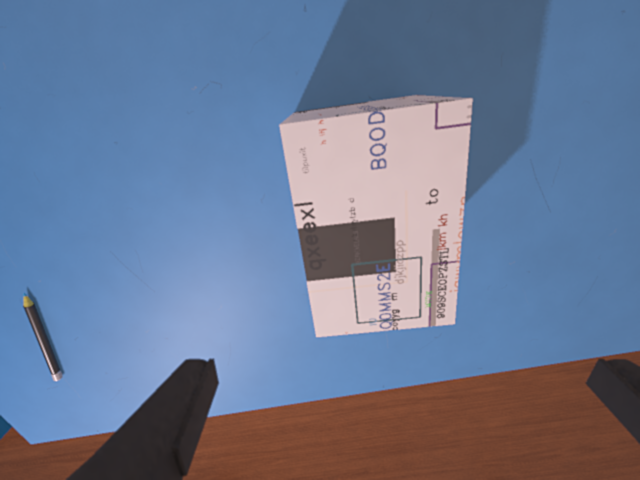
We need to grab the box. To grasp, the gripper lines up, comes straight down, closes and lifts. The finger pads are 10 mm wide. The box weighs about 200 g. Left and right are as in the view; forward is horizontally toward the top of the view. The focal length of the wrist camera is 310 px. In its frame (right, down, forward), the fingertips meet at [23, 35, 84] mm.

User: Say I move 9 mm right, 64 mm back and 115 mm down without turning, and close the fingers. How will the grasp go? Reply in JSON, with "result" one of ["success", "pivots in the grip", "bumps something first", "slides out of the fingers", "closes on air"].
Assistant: {"result": "slides out of the fingers"}

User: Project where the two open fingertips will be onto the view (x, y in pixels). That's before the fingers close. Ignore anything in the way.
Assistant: [292, 301] and [438, 301]
